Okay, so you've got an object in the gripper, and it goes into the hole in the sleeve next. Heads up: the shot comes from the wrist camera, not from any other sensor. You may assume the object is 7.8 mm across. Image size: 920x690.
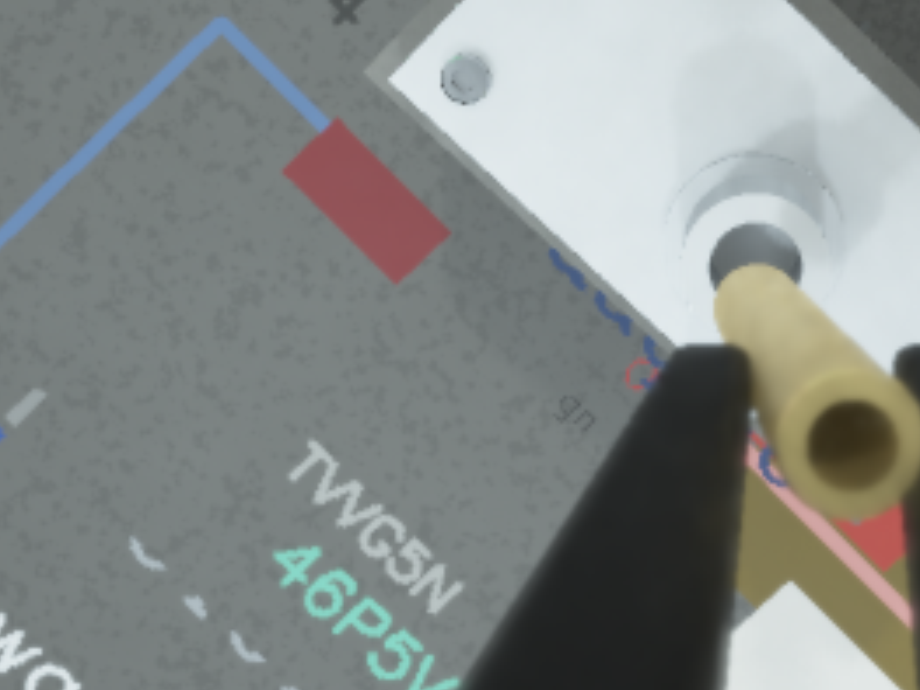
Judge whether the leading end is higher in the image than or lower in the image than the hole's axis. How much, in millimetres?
1.1 mm lower

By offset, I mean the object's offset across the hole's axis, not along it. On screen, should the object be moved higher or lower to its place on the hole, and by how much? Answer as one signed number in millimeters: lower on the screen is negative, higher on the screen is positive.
+1.1 mm

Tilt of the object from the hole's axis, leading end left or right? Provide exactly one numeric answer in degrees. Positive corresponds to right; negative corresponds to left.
-3.0

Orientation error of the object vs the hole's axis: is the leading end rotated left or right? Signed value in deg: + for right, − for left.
-3.0

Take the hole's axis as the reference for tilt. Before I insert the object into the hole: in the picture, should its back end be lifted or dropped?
Dropped

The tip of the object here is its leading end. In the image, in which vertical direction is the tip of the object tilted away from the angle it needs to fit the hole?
Down

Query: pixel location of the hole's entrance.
(755, 268)

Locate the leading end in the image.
(757, 308)

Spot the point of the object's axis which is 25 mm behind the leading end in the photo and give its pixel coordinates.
(780, 341)

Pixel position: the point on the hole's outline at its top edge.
(755, 221)

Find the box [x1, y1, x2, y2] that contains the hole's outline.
[708, 222, 802, 313]

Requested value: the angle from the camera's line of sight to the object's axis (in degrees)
6.9

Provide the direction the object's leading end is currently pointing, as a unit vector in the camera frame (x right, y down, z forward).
[-0.10, -0.05, 0.99]

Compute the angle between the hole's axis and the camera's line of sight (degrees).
11.3

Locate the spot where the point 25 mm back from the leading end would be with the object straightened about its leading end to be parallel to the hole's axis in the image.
(762, 380)

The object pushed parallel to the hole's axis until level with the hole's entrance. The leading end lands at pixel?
(755, 279)
